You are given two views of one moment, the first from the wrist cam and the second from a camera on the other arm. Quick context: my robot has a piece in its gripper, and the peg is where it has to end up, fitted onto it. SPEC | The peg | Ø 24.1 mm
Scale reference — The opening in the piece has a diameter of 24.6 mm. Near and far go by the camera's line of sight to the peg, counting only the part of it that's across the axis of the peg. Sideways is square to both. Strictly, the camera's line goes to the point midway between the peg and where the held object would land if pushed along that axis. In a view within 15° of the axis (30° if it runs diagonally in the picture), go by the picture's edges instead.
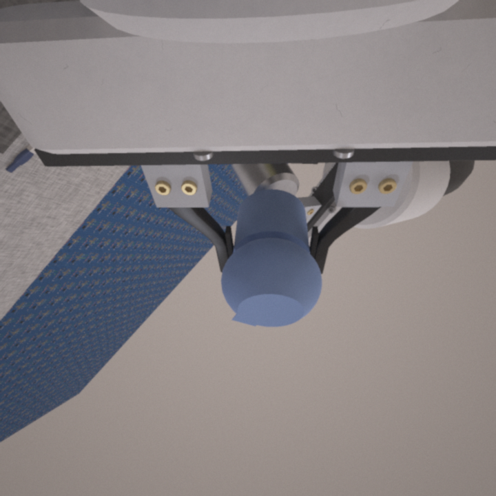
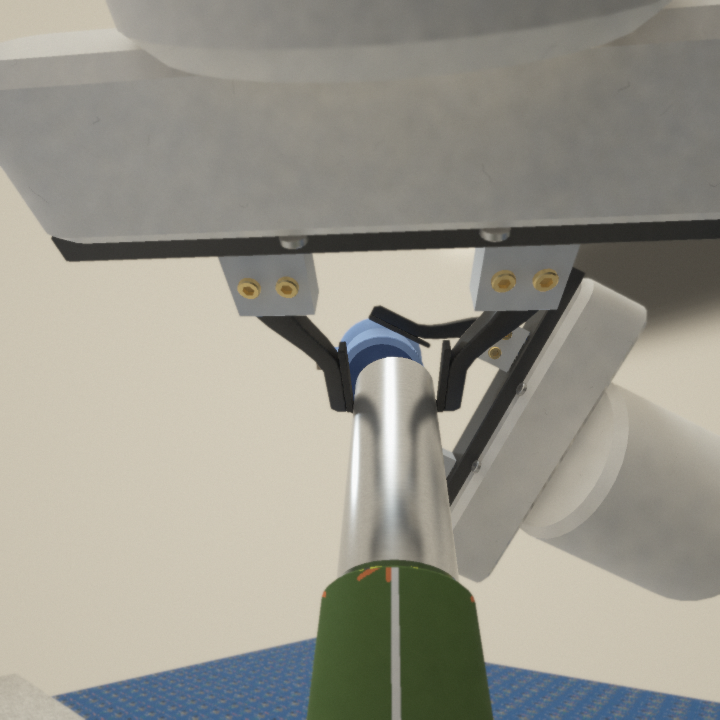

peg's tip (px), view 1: (277, 197)
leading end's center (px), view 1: (271, 216)
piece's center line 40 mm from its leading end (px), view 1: (270, 293)
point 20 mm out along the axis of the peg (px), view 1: (297, 229)
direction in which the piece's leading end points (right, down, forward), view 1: [0.06, -0.75, 0.66]
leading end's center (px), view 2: (381, 380)
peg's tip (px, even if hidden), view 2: (394, 384)
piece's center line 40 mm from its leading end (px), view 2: (378, 357)
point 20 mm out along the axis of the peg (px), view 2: (393, 347)
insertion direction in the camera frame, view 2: [-0.06, 0.60, -0.80]
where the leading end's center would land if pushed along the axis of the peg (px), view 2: (381, 396)
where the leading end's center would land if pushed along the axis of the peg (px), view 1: (264, 203)
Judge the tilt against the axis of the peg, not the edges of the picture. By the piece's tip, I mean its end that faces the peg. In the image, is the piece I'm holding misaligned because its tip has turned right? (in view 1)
Yes
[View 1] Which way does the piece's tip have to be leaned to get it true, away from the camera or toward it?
Toward
